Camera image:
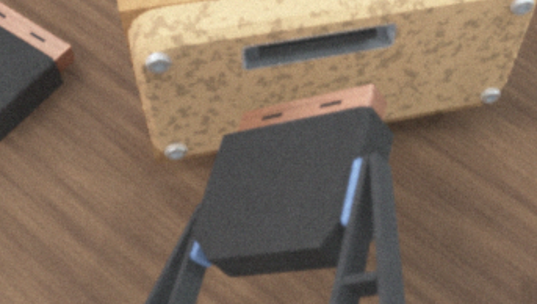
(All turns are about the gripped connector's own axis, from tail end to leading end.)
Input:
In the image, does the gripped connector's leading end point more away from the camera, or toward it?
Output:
Away
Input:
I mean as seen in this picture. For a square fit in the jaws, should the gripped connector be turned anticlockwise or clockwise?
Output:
Anticlockwise
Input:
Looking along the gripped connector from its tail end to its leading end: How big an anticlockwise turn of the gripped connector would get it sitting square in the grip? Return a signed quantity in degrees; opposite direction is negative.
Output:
8.0
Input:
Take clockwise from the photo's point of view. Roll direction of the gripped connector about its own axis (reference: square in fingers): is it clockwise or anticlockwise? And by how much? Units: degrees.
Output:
Clockwise, 8.0°
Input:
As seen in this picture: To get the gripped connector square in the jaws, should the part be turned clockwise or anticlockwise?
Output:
Anticlockwise
